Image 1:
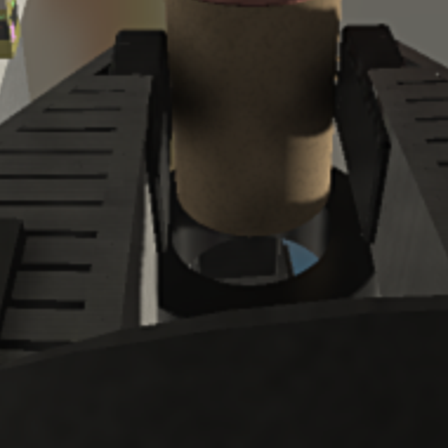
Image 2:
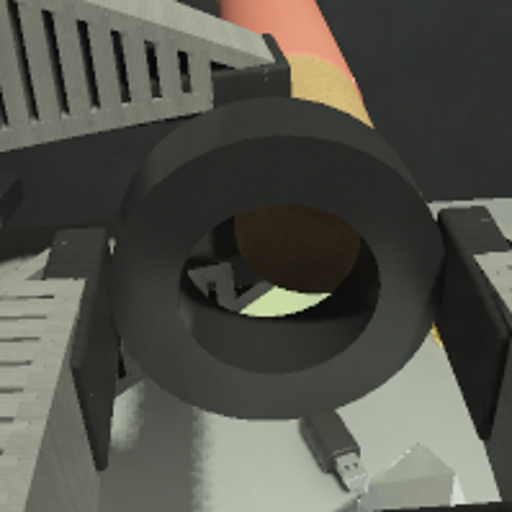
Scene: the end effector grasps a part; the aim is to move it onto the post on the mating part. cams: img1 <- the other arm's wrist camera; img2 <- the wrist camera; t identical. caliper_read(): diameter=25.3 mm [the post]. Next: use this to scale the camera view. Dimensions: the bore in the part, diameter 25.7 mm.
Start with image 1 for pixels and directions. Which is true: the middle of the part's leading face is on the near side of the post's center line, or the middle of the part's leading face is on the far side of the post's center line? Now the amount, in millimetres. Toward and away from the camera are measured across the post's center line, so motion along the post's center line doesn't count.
Near side, 7.5 mm

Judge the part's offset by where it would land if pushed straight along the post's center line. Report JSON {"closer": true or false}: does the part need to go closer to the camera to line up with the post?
{"closer": false}

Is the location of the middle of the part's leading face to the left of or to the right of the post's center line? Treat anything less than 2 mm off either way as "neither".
neither

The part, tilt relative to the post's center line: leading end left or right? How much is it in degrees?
Left, 2 deg

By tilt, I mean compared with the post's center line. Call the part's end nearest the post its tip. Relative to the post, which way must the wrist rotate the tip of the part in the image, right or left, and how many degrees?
Right, 2 degrees

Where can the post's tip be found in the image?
(253, 186)

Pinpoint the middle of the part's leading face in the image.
(251, 227)

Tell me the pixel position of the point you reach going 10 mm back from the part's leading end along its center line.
(254, 271)

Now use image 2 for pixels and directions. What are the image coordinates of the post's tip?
(321, 222)

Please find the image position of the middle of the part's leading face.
(271, 241)

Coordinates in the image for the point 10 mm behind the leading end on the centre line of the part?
(277, 279)

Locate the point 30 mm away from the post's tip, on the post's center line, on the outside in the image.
(355, 358)

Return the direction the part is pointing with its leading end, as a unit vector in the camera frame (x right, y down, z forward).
[-0.10, -0.48, 0.87]

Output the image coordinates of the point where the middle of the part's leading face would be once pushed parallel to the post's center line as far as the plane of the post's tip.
(269, 231)

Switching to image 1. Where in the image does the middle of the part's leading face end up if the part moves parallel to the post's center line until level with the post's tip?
(251, 215)
